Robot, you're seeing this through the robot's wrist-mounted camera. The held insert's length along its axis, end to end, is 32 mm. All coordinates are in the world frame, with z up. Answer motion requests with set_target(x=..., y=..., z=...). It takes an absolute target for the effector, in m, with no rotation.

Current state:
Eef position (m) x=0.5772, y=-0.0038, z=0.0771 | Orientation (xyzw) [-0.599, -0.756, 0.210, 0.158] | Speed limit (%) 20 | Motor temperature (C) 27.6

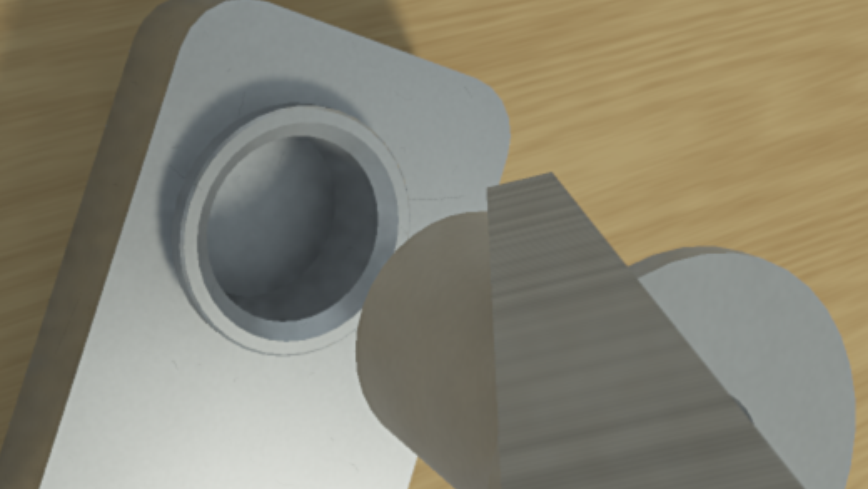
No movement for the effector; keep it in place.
set_target(x=0.5772, y=-0.0038, z=0.0771)
